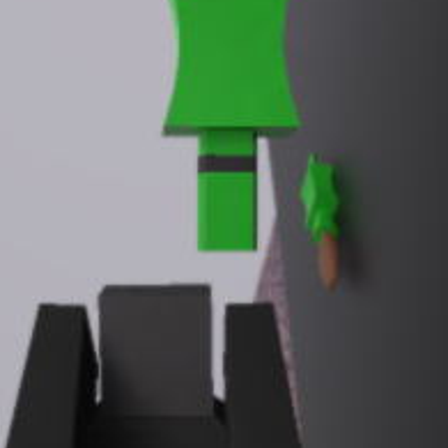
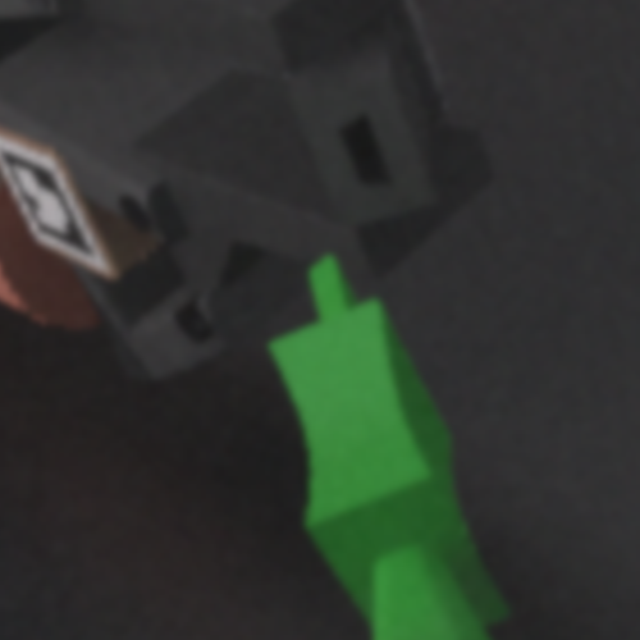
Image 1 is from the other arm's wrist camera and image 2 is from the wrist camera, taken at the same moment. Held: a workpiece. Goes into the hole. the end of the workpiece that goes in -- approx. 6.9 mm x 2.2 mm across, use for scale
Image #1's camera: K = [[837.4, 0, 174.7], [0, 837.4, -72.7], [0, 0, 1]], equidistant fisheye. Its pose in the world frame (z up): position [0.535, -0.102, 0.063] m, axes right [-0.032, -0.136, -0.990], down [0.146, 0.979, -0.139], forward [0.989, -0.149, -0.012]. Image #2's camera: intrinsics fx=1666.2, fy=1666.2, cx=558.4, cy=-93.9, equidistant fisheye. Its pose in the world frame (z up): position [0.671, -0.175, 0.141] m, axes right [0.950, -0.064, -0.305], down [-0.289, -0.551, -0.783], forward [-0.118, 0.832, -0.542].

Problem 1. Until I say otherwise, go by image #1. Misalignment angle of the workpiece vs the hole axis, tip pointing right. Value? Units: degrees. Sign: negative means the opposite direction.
-2
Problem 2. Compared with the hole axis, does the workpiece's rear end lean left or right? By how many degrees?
Right, 2°
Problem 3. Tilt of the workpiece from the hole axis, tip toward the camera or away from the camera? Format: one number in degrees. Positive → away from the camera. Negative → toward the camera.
-8
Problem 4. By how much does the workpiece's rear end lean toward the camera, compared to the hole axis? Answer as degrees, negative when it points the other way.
-8
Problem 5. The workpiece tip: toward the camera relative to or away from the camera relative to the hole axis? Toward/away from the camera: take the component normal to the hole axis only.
Toward
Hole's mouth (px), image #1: (156, 289)
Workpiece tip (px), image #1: (228, 251)
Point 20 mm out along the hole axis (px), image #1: (153, 126)
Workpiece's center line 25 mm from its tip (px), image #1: (228, 39)
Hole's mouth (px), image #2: (365, 153)
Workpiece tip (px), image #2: (334, 288)
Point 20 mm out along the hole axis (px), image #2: (372, 299)
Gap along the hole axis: 5 mm
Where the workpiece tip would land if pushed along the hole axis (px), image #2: (334, 251)
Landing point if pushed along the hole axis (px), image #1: (229, 296)
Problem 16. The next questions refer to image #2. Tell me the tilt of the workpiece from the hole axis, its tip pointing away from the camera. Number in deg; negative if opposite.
1
